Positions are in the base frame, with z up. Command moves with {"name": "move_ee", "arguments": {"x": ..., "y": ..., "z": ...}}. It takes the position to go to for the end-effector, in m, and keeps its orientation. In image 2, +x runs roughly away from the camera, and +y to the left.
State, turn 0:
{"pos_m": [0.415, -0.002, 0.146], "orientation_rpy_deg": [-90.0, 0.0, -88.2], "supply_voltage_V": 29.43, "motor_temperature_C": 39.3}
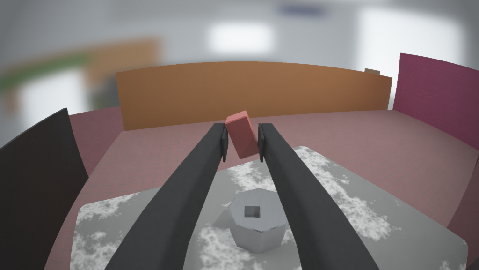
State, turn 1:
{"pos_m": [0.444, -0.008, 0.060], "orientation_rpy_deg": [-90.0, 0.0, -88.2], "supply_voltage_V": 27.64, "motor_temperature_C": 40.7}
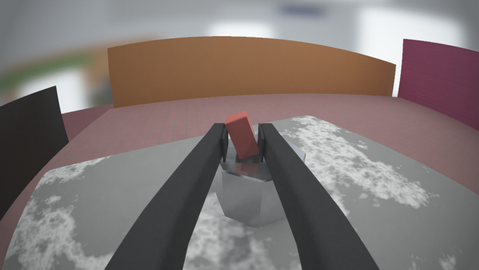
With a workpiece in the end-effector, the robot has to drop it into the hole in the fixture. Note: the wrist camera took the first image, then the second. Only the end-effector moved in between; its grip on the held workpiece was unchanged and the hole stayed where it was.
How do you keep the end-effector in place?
{"name": "move_ee", "arguments": {"x": 0.444, "y": -0.008, "z": 0.060}}

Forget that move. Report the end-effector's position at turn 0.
[0.415, -0.002, 0.146]

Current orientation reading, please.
[-90.0, 0.0, -88.2]
